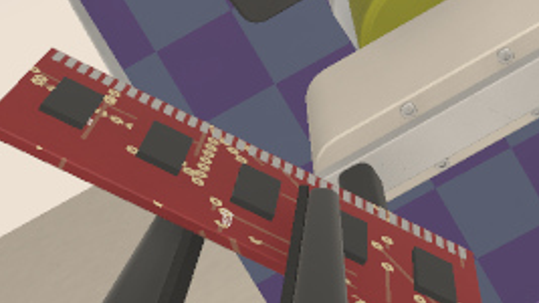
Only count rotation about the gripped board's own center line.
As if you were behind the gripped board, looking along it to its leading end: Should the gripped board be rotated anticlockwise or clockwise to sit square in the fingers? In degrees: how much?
anticlockwise, 28°
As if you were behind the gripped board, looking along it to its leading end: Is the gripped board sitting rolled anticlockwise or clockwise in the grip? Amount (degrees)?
clockwise, 28°
